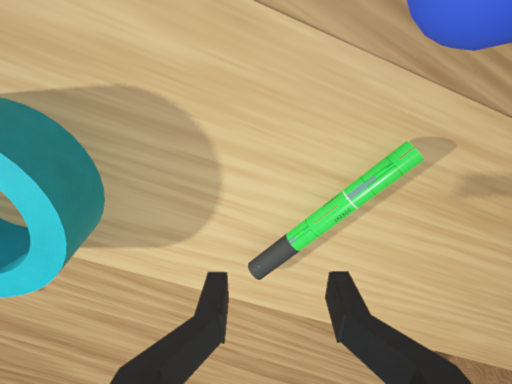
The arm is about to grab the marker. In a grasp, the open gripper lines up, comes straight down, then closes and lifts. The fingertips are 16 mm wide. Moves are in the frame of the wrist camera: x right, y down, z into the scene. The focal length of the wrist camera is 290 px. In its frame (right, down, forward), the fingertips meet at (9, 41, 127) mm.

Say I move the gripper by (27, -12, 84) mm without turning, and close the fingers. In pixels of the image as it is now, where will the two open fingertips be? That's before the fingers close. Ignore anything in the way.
(276, 231) and (335, 230)

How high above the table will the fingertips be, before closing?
6 mm

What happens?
It's held firmly, and lifts cleanly.
